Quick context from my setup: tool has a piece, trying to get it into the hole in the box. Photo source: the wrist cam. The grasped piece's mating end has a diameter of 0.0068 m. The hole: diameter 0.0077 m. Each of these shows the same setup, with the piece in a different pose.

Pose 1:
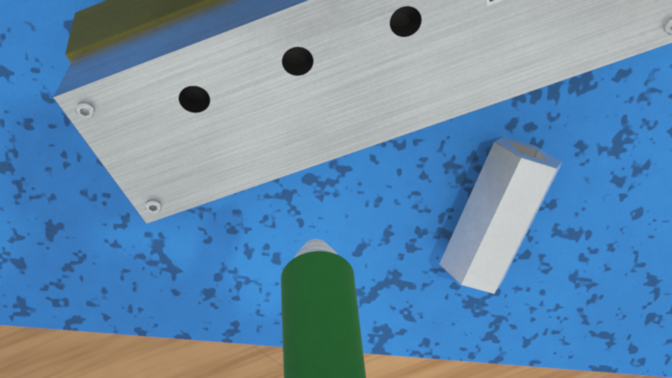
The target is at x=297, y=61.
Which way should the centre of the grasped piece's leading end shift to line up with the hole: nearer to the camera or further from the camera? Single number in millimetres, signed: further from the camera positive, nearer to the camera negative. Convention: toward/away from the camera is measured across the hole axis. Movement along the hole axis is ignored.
+3.2

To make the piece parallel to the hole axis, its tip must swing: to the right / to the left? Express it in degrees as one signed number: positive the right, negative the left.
-1

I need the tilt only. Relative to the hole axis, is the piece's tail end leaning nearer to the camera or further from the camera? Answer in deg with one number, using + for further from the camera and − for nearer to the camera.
-2

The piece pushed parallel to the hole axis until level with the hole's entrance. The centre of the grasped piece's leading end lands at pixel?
x=292, y=49

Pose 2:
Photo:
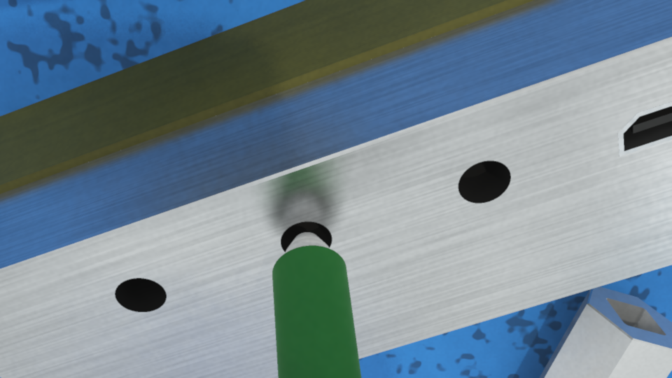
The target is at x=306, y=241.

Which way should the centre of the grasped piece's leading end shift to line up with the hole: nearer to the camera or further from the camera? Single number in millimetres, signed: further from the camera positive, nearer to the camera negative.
0.0

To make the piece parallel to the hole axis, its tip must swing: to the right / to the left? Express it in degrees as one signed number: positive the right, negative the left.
0

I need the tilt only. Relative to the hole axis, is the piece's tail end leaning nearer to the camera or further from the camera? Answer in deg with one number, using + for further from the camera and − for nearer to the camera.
0

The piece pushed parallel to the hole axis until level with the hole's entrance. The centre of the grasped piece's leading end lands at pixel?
x=306, y=241

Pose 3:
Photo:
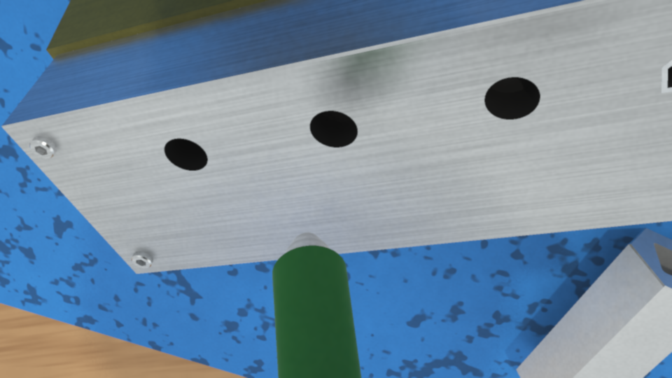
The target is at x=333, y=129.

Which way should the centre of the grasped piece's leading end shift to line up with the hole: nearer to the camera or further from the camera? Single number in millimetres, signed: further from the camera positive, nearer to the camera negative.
-7.9

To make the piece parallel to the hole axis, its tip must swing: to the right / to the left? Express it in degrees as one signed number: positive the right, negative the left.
+12

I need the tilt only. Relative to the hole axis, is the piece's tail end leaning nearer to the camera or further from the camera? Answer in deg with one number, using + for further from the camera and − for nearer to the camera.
-12

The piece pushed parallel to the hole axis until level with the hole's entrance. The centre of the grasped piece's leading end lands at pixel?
x=324, y=163

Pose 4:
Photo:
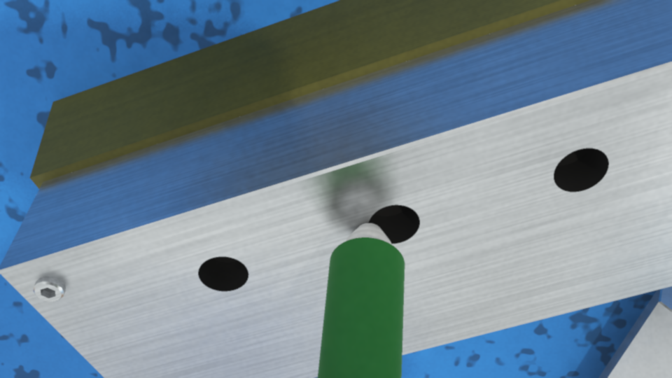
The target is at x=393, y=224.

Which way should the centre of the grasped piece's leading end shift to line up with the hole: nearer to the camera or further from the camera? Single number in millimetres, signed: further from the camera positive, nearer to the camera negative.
-0.3

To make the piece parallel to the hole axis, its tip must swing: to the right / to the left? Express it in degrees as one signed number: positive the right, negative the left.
-9

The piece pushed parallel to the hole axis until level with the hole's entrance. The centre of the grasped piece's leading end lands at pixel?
x=368, y=230

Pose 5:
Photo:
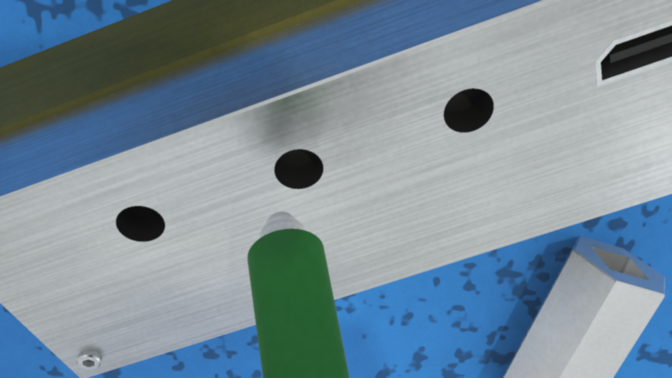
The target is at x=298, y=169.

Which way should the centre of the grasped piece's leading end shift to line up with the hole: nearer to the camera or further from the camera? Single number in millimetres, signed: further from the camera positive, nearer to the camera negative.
-1.1

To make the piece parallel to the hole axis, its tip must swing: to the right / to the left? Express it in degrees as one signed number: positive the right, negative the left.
+4

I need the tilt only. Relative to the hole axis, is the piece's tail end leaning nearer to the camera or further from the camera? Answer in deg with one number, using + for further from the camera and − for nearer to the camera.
+6

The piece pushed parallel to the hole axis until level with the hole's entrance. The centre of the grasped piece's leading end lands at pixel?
x=278, y=177

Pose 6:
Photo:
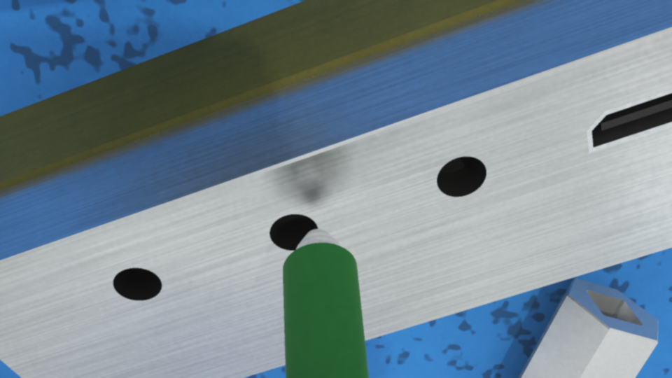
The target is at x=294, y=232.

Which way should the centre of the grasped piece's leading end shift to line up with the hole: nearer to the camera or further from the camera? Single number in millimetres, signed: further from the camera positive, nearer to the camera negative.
+3.0

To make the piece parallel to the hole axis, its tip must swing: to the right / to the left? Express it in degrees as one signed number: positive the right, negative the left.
-2

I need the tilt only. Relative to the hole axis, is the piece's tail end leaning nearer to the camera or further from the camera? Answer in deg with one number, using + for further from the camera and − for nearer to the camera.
+1

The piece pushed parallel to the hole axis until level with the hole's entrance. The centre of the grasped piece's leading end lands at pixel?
x=315, y=216

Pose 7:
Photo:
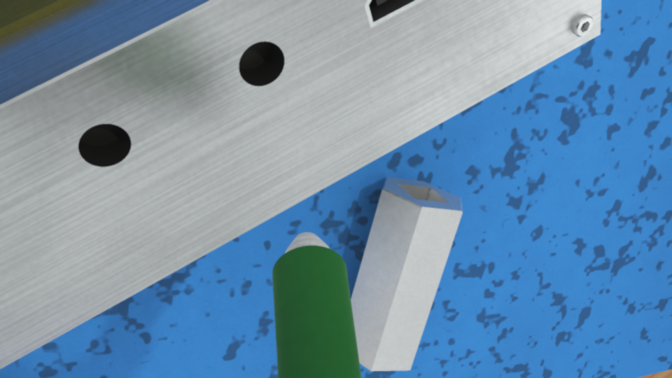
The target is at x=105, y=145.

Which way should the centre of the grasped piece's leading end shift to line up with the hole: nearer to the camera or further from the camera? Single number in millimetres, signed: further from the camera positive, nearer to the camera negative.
-14.2

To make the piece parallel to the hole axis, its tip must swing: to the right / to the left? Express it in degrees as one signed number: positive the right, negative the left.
-19

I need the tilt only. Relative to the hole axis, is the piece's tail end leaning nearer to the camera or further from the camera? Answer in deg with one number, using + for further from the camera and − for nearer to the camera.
-5

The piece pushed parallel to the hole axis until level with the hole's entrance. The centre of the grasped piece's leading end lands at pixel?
x=254, y=158

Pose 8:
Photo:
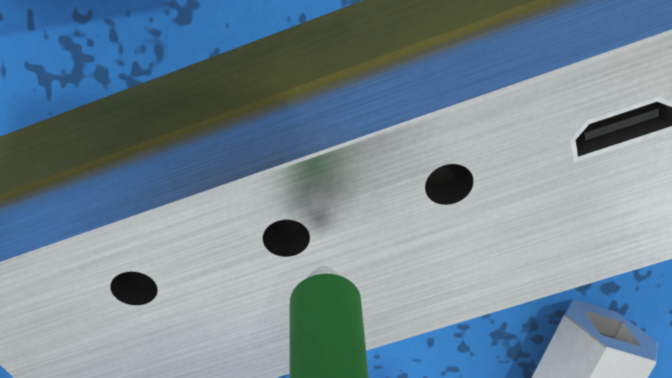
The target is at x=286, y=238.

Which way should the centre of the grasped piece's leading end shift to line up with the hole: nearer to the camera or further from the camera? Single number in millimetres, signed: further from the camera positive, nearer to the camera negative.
-2.3

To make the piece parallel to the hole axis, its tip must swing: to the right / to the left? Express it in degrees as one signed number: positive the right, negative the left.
-2

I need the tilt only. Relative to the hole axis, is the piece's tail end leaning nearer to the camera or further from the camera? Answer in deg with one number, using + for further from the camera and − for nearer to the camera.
-5

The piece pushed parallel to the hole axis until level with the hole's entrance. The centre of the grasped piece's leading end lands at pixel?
x=321, y=247
